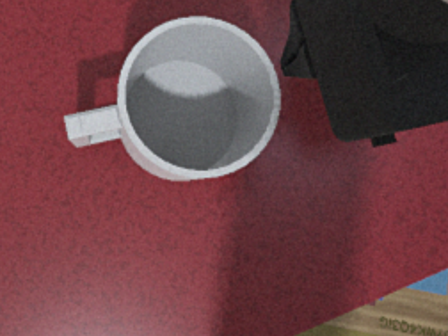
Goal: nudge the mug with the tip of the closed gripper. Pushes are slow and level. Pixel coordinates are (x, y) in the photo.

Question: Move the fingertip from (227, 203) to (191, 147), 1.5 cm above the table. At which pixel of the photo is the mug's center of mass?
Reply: (176, 111)

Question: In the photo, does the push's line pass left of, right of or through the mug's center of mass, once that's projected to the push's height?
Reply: Through it

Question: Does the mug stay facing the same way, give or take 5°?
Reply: Yes.
